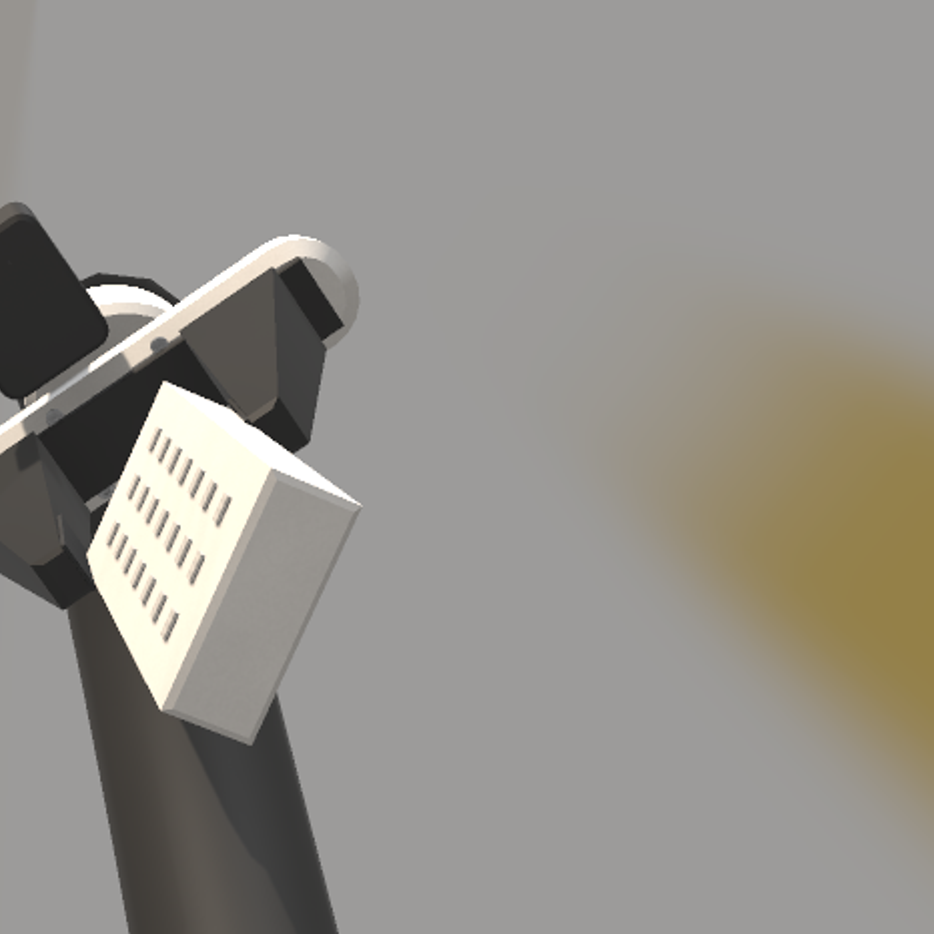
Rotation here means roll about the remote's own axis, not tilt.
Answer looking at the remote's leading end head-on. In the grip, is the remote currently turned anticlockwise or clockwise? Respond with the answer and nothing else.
Anticlockwise
